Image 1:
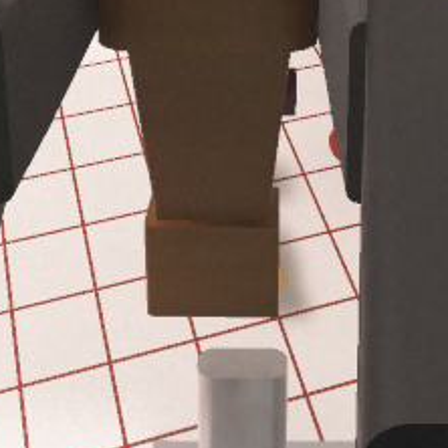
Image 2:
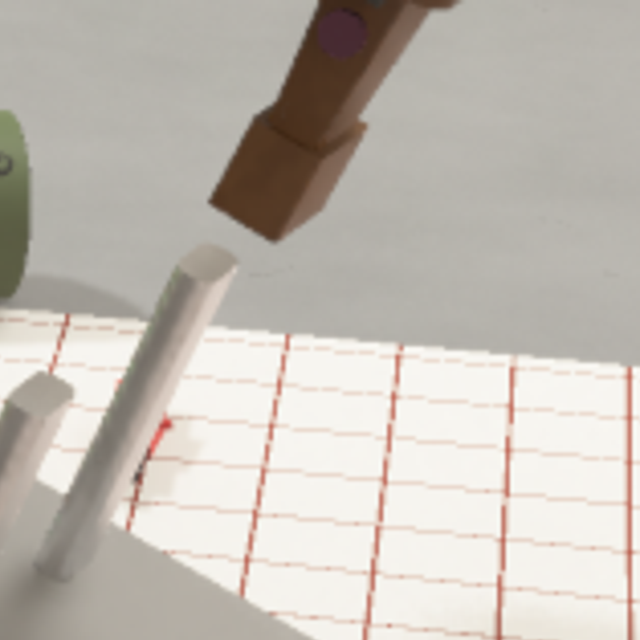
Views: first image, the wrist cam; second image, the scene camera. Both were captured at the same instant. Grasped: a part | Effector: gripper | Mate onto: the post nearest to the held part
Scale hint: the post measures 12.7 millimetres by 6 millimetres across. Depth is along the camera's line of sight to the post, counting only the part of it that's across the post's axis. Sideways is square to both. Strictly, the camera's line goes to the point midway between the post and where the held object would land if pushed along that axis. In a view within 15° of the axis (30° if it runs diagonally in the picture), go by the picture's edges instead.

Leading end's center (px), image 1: [215, 294]
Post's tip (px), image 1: [242, 362]
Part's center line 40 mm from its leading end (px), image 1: [211, 23]
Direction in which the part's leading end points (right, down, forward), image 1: [0.00, 0.96, 0.27]
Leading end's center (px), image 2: [264, 207]
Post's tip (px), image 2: [208, 262]
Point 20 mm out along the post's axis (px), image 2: [269, 137]
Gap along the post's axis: 9.3 mm
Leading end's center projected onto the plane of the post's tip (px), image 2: [236, 264]
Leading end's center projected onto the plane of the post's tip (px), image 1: [215, 348]
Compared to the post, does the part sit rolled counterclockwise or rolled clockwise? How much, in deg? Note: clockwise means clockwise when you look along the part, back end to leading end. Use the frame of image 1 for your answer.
Clockwise, 1 degree
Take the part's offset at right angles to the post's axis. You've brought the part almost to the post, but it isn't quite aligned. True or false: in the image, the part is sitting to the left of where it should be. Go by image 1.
True
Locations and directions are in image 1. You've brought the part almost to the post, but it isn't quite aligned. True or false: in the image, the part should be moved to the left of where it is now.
False
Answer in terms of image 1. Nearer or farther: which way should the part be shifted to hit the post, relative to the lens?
Nearer
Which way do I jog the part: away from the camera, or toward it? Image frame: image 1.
toward
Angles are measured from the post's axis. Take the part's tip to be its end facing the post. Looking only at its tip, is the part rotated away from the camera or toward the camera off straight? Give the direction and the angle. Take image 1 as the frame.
Toward the camera, 2°
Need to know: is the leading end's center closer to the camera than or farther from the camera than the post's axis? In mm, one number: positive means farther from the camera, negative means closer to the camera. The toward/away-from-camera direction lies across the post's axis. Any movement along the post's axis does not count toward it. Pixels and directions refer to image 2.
3.2
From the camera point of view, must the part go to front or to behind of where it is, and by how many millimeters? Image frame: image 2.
To front, 3.2 mm
